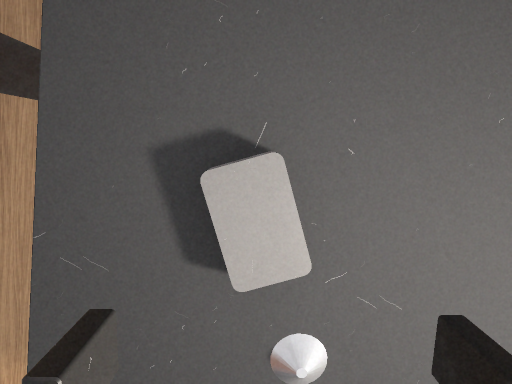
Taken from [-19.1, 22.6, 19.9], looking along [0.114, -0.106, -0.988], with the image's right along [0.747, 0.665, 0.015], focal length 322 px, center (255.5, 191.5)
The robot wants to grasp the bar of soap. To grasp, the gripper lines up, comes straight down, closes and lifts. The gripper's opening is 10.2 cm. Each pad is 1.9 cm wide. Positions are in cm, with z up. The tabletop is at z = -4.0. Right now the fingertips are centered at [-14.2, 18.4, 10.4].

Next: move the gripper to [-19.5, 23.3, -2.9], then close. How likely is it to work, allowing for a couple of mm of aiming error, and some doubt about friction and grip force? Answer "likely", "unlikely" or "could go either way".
unlikely

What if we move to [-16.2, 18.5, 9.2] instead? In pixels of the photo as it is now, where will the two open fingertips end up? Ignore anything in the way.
[88, 282] and [379, 288]

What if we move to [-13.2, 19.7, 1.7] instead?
[206, 243] and [379, 247]
